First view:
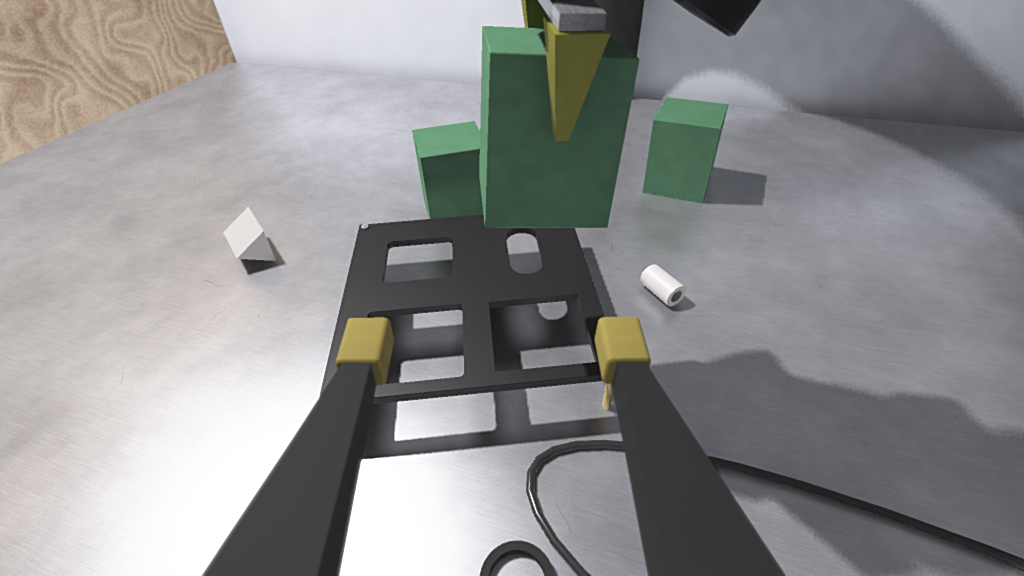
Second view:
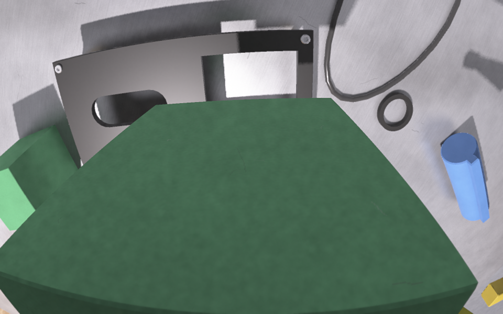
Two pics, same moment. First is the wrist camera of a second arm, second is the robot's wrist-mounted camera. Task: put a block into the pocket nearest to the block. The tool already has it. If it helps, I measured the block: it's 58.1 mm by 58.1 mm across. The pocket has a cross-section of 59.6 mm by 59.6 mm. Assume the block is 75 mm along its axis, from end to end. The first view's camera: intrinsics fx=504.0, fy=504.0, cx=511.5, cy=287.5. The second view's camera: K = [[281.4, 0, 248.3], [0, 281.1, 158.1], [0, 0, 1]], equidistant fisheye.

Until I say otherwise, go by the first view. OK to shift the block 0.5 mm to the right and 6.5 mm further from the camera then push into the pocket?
No. That move goes the wrong way. Tilt the block's tail end 5° to the left and 5° nearer to the camera, pivoting on its leading end. Shift the block 0.5 mm to the right and 6.5 mm nearer to the camera. Then push it straight in.

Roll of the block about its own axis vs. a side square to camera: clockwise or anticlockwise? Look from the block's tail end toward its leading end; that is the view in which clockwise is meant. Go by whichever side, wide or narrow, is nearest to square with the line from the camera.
Anticlockwise
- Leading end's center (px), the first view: (538, 200)
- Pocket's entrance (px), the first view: (539, 329)
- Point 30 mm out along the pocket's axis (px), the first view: (539, 293)
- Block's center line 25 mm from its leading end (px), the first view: (542, 153)
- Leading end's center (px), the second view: (246, 178)
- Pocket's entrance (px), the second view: (251, 98)
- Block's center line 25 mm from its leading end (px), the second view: (241, 221)
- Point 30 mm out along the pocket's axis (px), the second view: (254, 115)
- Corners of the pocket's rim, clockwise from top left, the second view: (200, 56), (298, 50), (296, 136), (210, 141)
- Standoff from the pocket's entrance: 88.7 mm
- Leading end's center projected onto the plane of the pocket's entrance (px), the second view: (241, 98)
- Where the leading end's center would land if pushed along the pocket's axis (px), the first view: (538, 322)

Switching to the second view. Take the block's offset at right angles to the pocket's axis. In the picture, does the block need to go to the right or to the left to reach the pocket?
It needs to go to the right.

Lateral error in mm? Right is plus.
-6.4 mm

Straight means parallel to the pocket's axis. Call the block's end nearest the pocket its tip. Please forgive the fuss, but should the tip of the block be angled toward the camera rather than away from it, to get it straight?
Yes
